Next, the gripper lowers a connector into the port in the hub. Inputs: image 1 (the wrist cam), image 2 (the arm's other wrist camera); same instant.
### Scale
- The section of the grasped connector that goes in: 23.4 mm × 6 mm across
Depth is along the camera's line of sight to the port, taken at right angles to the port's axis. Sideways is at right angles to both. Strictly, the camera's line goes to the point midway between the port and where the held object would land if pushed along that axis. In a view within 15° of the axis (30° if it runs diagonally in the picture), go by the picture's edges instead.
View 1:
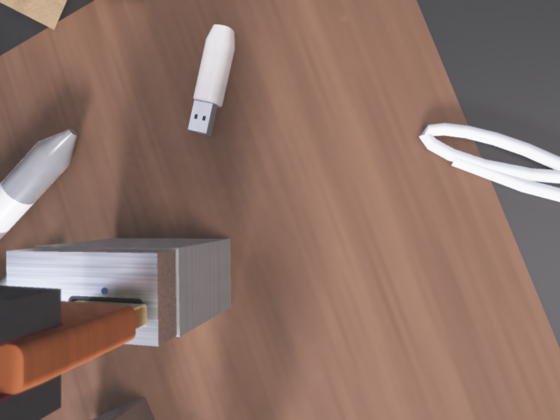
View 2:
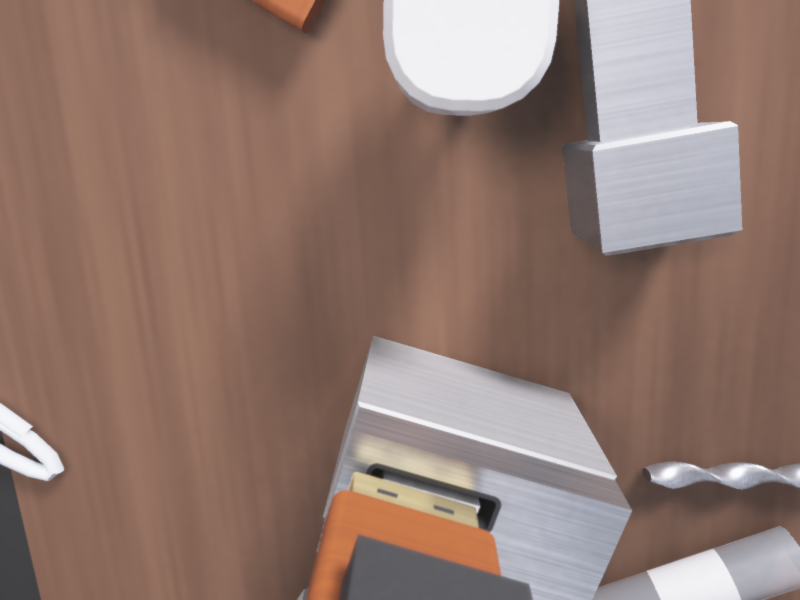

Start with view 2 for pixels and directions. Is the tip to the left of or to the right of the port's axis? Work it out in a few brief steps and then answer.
Tip at (410, 502), port at (430, 499)
Gap along the axis ≈ 2.2 mm
Pushed straight in, it lands at (411, 495)
Its miss has a component of 19.6 px to the left
Scale that way ≈ 5.41 px/mm
Offset = 19.6 / 5.41 = 3.6 mm
=> Left

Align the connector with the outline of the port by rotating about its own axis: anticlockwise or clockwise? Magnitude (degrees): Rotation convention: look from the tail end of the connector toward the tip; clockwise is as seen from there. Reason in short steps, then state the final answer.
Across its tip, its midline runs from (349, 484) to (471, 520)
Matched to the port, that would run from (349, 484) to (472, 519)
So it's rolled about 1° clockwise
=> 1° anticlockwise

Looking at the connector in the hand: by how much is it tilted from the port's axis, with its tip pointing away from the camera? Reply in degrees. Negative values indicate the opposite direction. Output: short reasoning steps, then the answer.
If it were straight, the connector would be seen about 32° from end-on
It's seen about 33° from end-on
Its tail end leans 33 - 32 = 1° further from the camera, so its tip points nearer to the camera
=> -1

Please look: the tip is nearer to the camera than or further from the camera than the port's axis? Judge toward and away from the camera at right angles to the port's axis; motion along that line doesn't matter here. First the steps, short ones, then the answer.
View 2: tip at (410, 502), port at (430, 499)
View 1: tip at (111, 312), port at (105, 311)
Let g be the gap along the axis, d the offset away from view 2's camera, and s the offset to the right in view 2
s ≈ -3.6 mm
In view 2 it looks 0.5 mm out along the axis: 0.53 g + 0.85 d + 0.02 s = 0.5
In view 1 it looks -1.4 mm out along the axis: 0.62 g - 0.03 d + 0.78 s = -1.4
Solving: g = 2.2 mm, d = -0.7 mm
=> Nearer
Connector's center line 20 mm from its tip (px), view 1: (59, 330)
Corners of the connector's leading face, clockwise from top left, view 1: (76, 299), (147, 304), (147, 325), (76, 320)
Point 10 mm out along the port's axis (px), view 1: (81, 319)
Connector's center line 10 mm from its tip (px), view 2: (409, 536)
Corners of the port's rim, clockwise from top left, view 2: (373, 466), (497, 501), (486, 531), (363, 496)
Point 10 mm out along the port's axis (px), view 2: (431, 532)
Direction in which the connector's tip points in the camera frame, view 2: [0.03, -0.26, 0.97]
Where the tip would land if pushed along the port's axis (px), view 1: (116, 310)
